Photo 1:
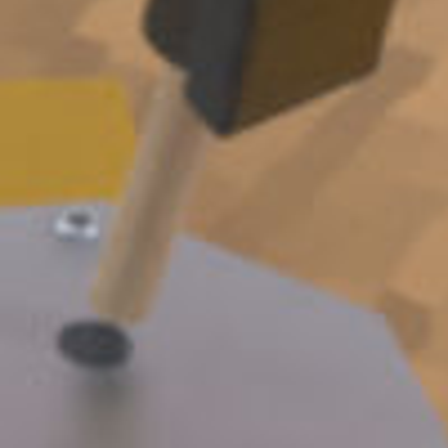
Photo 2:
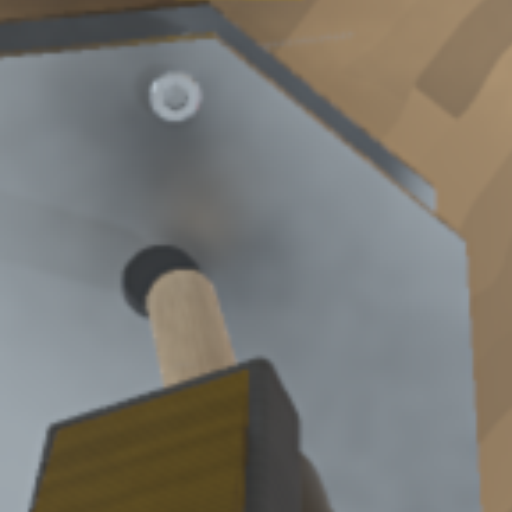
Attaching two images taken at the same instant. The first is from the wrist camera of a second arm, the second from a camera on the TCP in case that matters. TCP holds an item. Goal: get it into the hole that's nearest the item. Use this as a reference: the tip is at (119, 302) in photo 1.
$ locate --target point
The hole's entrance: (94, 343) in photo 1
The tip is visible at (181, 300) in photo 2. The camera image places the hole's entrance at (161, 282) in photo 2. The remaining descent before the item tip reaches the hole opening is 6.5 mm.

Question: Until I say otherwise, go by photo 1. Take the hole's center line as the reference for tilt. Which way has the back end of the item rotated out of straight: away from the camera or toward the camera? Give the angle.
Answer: Toward the camera, 3°
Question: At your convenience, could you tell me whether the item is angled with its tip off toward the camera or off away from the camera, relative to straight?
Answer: Away
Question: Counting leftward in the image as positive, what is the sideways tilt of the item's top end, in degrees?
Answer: -7°
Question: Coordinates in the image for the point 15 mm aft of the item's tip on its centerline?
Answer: (151, 212)
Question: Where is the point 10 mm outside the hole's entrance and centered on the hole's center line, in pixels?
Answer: (104, 282)
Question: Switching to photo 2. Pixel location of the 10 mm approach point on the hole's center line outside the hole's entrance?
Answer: (160, 315)
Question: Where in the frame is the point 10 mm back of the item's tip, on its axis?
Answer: (192, 342)
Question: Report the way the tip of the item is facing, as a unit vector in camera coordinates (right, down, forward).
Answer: [-0.21, -0.25, 0.94]
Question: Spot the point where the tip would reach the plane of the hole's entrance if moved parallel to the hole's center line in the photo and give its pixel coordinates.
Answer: (181, 280)
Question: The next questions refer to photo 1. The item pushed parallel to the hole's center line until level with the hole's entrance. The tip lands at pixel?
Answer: (113, 342)
